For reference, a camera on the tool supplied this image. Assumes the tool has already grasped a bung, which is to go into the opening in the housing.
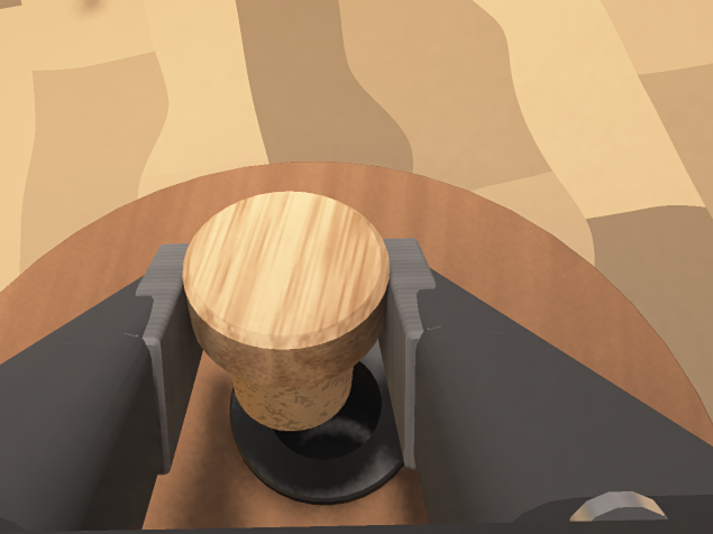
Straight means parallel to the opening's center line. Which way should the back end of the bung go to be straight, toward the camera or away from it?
Toward the camera, by 9°.

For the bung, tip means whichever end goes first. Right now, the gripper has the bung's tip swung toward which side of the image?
Left

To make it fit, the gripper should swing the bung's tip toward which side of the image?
Right

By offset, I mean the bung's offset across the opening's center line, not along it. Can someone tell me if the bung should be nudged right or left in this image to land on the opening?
It should be nudged right.

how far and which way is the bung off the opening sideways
3 mm left

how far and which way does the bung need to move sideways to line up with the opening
3 mm right

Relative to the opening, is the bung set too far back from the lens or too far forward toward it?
Too far forward toward the lens, 2 mm.
